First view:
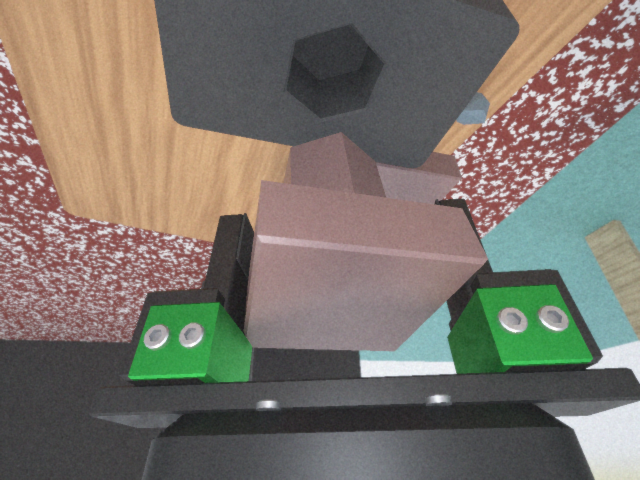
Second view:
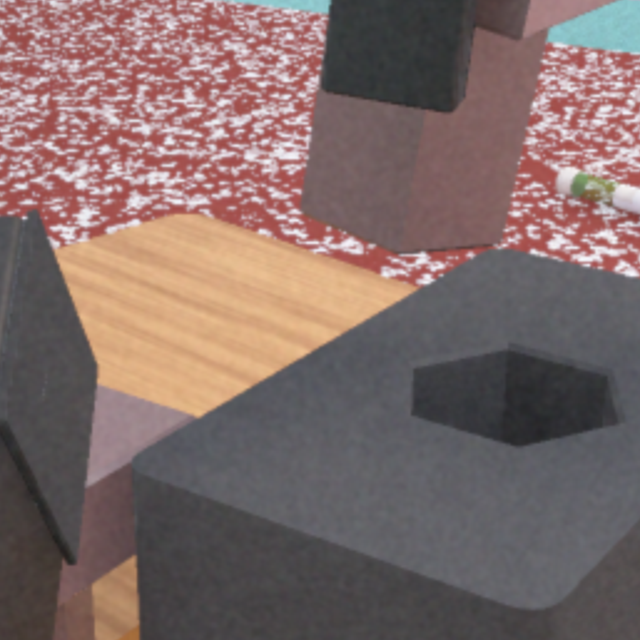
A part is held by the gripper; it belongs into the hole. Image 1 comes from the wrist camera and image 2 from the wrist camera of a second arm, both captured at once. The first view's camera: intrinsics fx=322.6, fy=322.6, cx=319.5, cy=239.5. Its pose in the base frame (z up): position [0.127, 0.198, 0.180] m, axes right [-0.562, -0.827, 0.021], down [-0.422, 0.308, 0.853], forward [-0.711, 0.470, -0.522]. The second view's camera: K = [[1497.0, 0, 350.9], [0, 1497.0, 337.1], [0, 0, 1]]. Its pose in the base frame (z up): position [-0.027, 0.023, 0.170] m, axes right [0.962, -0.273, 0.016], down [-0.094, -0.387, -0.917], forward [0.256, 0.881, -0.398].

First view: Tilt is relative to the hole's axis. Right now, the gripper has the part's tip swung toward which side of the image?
Left
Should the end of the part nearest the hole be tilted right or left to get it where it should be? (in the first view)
right
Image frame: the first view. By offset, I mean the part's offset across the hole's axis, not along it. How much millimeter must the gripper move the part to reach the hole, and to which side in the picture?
4.5 mm to the right
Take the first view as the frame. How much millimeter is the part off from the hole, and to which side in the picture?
4.5 mm to the left
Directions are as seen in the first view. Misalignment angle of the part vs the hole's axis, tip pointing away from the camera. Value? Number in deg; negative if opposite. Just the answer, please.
9
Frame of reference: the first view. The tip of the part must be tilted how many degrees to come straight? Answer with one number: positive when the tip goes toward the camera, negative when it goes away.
+9°
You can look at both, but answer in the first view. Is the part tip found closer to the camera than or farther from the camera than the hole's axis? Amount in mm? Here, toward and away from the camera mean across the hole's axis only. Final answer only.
Farther, 21.0 mm
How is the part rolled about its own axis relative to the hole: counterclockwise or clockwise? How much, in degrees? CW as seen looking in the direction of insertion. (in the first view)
Counterclockwise, 1 degree
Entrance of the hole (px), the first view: [333, 79]
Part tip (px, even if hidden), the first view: [327, 173]
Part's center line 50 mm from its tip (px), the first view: [342, 279]
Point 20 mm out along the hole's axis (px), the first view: [336, 112]
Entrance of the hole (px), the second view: [512, 390]
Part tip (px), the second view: [400, 209]
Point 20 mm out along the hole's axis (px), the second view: [519, 279]
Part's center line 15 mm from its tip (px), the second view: [416, 125]
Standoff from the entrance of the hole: 28.4 mm
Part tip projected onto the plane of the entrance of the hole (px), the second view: [395, 365]
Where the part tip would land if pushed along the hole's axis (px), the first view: [325, 125]
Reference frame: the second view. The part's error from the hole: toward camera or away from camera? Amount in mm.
Away from camera, 7.8 mm.
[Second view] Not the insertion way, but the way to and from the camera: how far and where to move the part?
7.8 mm closer to the camera
